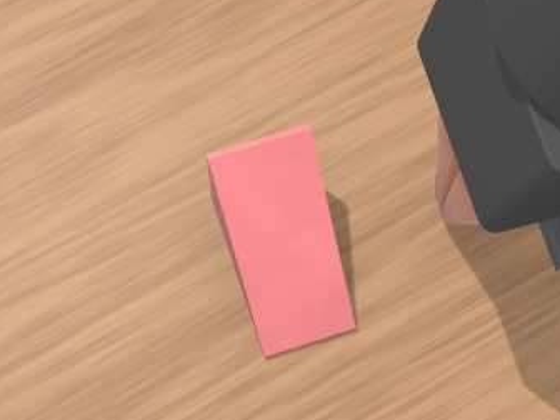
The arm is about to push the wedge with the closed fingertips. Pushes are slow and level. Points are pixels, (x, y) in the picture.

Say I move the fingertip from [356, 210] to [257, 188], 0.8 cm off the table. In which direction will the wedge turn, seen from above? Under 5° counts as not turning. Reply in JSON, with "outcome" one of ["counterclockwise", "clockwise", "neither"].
{"outcome": "counterclockwise"}
